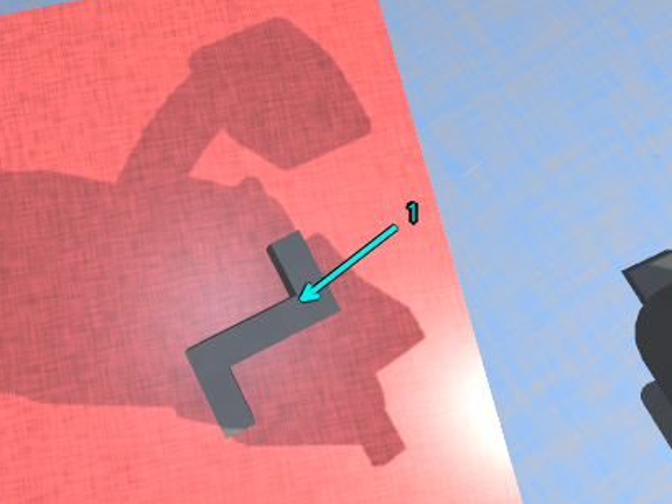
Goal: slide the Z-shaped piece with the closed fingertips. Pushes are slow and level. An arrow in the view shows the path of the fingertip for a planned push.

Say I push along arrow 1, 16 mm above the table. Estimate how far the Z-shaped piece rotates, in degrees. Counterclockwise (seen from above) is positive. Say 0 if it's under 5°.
0
